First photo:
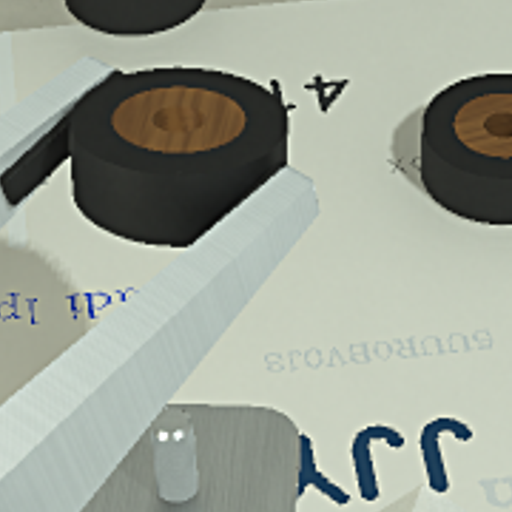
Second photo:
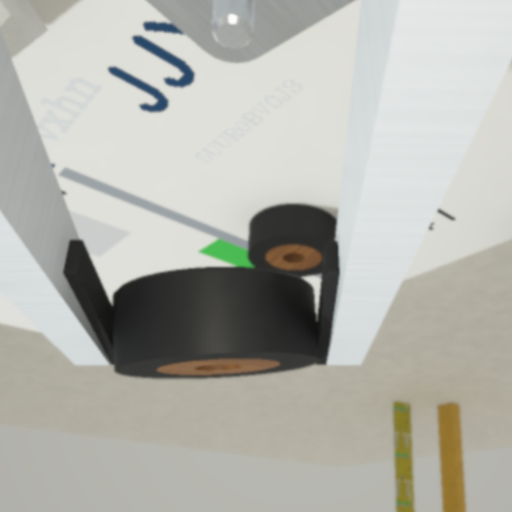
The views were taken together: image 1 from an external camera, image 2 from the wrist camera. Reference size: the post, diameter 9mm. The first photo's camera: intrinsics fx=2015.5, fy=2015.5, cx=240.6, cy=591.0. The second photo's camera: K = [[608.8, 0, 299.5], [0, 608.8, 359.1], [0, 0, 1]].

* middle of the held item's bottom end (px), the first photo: (179, 192)
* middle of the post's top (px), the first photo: (170, 420)
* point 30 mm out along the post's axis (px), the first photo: (161, 316)
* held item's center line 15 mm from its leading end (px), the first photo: (178, 119)
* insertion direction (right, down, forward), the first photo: [0.04, 0.62, 0.79]
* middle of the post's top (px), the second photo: (232, 36)
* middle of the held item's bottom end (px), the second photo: (215, 293)
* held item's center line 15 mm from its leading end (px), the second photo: (219, 367)
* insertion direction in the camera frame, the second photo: [0.01, -0.96, 0.29]
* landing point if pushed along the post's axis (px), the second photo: (229, 58)
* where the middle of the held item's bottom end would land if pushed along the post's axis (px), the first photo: (196, 406)
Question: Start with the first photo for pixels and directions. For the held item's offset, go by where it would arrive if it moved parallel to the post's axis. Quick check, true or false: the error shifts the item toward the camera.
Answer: False
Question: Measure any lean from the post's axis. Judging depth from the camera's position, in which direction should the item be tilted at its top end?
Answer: Toward the camera's position
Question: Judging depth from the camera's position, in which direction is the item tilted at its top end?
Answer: Away from the camera's position
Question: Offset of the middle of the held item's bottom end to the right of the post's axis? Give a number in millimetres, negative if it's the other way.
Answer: 5.6
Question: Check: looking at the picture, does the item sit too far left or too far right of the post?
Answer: Too far right
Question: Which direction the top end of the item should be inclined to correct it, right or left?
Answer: It should be inclined to the left.
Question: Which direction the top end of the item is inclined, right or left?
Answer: It is inclined to the right.
